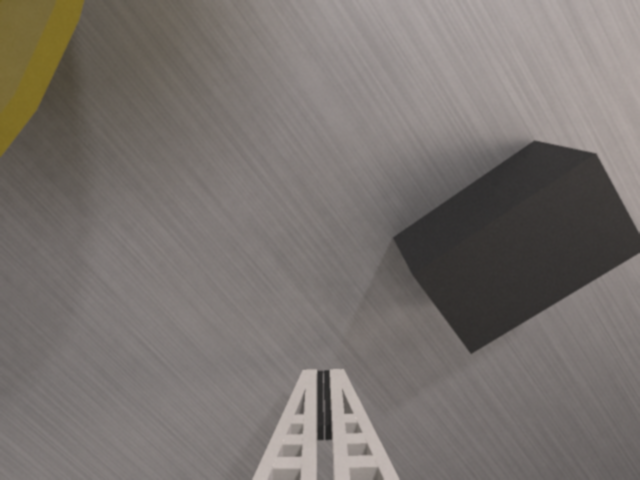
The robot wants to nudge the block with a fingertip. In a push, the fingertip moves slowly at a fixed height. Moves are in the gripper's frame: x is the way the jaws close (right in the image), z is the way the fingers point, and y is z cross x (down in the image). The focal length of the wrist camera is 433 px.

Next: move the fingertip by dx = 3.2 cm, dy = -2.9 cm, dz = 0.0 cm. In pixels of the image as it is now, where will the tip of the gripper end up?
[439, 286]

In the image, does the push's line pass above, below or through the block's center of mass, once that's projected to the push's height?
Through it

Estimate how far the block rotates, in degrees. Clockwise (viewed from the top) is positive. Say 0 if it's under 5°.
0
